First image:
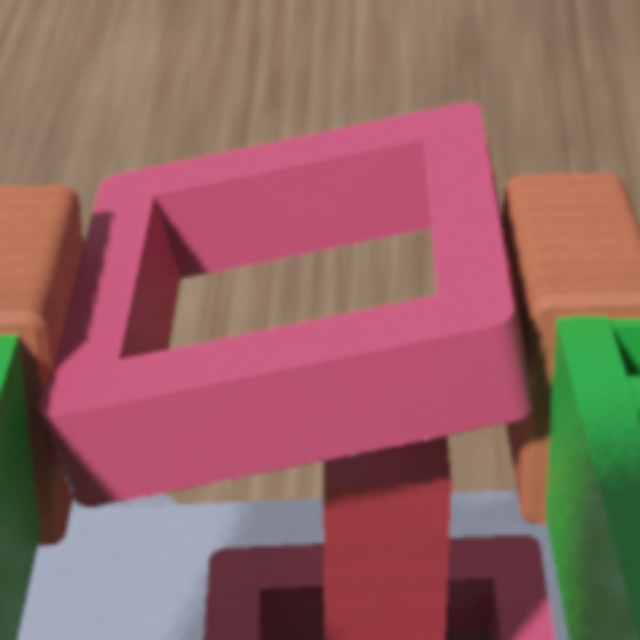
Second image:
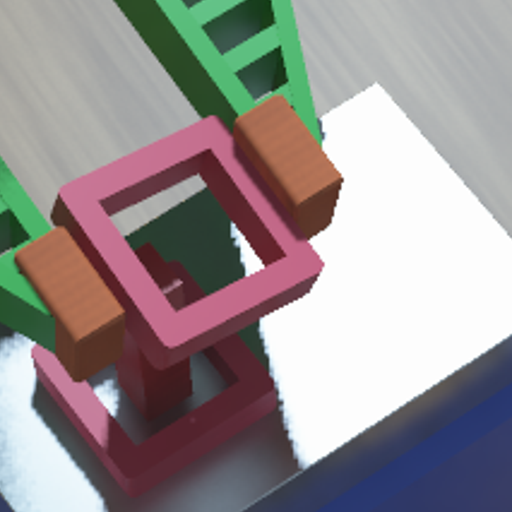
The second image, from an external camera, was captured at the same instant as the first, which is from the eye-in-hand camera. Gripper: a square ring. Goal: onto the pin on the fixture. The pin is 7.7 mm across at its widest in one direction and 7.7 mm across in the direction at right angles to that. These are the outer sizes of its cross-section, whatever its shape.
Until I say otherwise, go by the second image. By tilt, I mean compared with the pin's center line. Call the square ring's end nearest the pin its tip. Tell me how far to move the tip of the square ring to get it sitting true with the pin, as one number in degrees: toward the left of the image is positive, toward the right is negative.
-15°
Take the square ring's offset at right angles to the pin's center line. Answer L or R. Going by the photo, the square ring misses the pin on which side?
R
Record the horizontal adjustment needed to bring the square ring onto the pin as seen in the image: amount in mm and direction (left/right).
5.6 mm left
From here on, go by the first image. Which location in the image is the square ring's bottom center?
(309, 330)
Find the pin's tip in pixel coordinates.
(385, 436)
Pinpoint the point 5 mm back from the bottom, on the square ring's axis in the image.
(289, 262)
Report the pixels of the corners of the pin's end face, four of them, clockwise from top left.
(322, 392), (443, 388), (452, 482), (322, 488)
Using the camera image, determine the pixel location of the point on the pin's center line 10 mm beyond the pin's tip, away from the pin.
(386, 317)
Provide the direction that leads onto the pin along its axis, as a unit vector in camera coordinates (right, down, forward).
[-0.05, 0.82, 0.57]
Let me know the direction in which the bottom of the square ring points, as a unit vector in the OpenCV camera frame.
[0.18, 0.88, 0.44]
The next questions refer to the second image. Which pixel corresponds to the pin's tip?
(141, 277)
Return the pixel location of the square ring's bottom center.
(181, 253)
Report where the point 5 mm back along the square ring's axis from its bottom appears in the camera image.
(190, 234)
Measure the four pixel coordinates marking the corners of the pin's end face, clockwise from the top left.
(100, 271), (149, 241), (182, 283), (133, 313)
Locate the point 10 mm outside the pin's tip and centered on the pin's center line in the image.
(136, 238)
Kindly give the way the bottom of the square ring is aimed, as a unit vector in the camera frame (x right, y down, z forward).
[-0.29, 0.37, 0.88]
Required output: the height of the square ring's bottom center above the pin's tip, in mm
6.0
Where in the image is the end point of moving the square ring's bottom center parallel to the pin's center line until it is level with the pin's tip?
(183, 277)
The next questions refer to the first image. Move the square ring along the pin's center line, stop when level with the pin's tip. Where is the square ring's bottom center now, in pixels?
(311, 400)
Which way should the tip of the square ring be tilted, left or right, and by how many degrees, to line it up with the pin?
Left, 13 degrees
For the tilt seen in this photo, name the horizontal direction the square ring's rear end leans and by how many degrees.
Left, 13°
